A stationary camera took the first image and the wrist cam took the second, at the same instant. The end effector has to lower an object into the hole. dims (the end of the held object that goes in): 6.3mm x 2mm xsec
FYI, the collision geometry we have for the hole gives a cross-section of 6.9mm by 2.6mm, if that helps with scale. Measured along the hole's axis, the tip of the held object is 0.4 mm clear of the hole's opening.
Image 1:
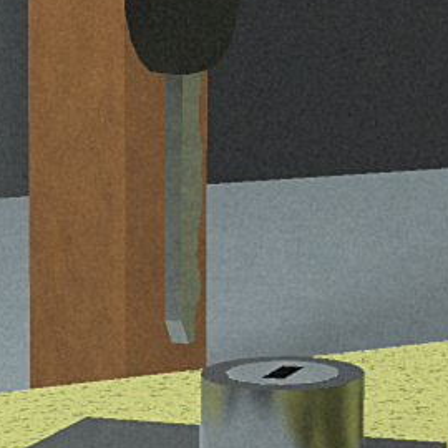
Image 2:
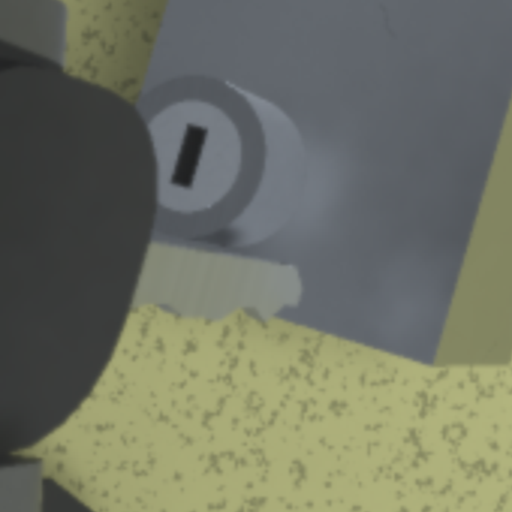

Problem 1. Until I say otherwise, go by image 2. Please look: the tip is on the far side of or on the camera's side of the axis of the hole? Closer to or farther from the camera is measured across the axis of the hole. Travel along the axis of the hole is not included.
camera's side
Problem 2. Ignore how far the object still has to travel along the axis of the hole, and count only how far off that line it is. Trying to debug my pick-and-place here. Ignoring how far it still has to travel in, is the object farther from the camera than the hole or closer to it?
Closer
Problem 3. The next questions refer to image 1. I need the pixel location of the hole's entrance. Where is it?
x=283, y=372
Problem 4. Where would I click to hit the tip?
x=183, y=341
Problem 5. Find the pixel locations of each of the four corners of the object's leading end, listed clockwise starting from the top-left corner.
x=172, y=342, x=178, y=339, x=194, y=340, x=188, y=343
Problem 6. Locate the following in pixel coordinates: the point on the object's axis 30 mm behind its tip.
x=184, y=85
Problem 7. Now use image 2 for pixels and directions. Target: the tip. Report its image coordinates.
x=291, y=294
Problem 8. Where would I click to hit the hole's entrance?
x=189, y=156
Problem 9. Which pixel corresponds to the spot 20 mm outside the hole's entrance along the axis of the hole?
x=79, y=121
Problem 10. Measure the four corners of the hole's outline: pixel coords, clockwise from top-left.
x=187, y=123, x=208, y=129, x=190, y=189, x=170, y=183
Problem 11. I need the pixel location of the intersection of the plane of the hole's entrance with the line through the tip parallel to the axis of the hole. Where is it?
x=292, y=294
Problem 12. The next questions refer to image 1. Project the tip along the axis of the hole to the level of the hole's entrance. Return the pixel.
x=183, y=344
